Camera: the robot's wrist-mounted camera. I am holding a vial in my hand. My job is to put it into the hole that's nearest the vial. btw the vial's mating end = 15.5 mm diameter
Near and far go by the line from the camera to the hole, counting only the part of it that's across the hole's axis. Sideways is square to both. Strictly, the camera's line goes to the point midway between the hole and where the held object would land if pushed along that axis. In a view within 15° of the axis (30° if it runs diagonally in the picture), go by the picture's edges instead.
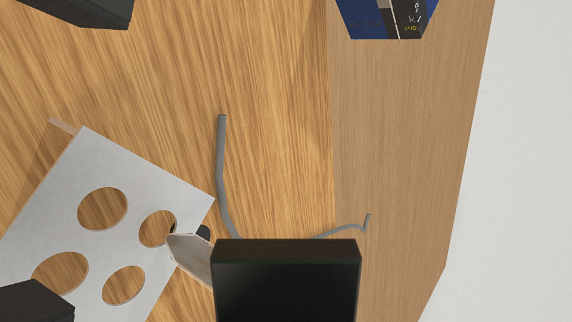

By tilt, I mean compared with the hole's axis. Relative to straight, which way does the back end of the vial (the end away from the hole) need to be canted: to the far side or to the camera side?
Camera side
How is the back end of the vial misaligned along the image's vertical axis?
Tilted up
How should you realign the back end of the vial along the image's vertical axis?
Tilt it down
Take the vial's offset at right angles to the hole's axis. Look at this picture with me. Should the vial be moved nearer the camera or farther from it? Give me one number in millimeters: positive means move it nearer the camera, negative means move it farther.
+6.6 mm
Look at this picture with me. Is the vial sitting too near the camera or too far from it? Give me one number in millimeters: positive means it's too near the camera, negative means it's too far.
-6.6 mm
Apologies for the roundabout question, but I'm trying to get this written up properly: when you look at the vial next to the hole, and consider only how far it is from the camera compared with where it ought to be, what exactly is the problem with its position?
It's too far from the camera
